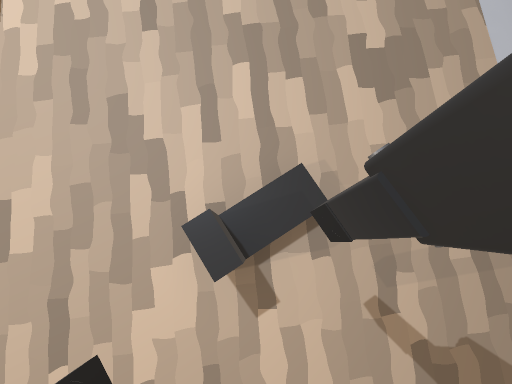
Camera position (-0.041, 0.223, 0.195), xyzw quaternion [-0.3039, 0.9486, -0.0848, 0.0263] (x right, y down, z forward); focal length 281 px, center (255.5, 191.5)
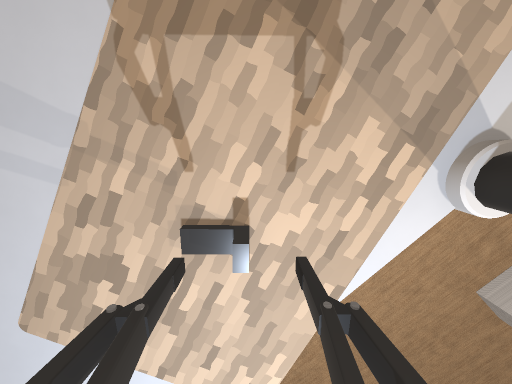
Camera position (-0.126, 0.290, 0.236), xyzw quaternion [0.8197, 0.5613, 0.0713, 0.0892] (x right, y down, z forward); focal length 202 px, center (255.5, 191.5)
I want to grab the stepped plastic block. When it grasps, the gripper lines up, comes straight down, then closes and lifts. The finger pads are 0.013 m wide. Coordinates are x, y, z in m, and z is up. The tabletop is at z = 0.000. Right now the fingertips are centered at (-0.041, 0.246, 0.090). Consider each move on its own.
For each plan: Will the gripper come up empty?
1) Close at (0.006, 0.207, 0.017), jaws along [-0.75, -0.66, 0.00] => Yes
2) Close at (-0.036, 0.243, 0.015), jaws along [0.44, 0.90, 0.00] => No
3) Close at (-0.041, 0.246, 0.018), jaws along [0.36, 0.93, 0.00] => No
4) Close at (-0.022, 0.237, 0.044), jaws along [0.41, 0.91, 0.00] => No
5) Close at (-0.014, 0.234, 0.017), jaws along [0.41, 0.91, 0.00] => No
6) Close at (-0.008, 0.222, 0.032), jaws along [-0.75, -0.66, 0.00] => Yes
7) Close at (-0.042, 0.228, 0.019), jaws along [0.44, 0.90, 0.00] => No
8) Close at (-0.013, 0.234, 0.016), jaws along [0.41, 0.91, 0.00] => No
